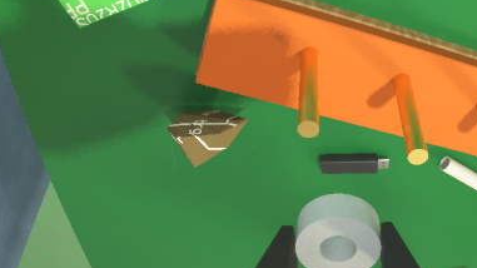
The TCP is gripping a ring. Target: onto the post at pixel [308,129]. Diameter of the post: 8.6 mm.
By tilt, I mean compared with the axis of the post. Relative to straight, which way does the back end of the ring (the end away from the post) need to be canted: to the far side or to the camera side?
Far side
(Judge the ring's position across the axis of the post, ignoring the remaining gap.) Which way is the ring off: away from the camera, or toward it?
toward
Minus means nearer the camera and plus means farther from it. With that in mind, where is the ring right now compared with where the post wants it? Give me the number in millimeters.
-21.9 mm
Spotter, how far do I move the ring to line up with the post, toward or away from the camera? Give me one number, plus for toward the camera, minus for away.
-21.9 mm
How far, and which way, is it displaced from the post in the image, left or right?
9.3 mm right
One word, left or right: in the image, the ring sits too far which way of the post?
right
